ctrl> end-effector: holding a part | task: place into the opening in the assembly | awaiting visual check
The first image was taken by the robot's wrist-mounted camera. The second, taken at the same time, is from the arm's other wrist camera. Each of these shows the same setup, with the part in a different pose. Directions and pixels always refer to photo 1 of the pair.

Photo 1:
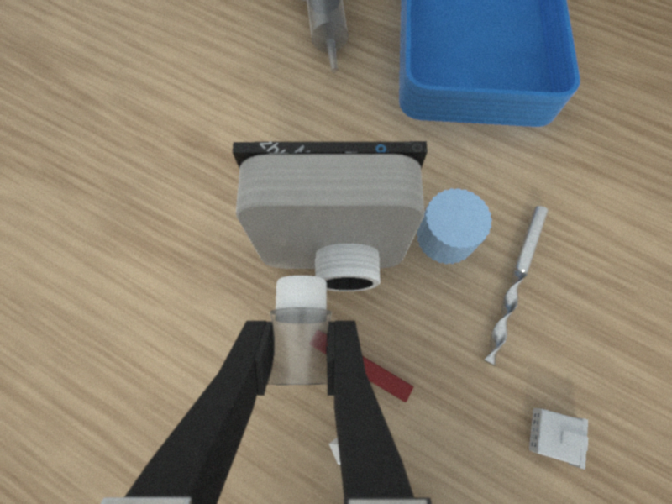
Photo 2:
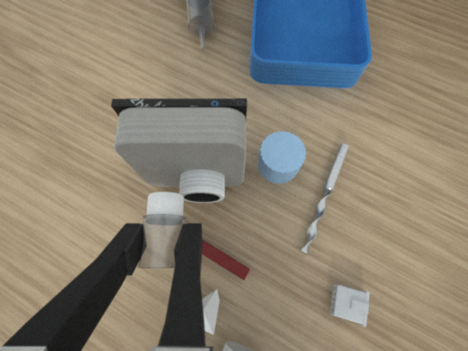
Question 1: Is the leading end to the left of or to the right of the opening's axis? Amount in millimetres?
Left, 18.5 mm
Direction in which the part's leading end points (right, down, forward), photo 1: [-0.01, -0.95, 0.31]
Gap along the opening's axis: 2.5 mm

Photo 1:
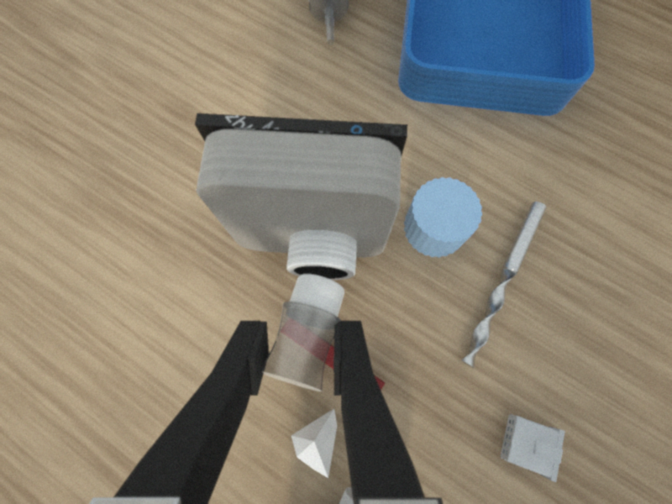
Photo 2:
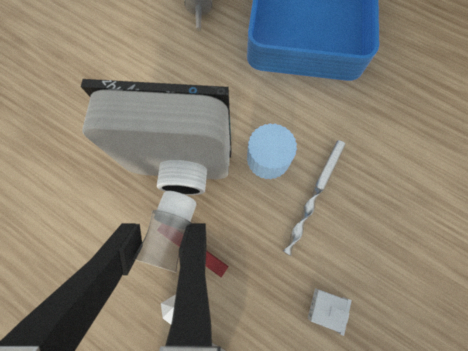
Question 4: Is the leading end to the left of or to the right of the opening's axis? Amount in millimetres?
Right, 0.6 mm
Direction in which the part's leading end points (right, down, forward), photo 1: [0.28, -0.88, 0.39]
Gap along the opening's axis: 5.0 mm
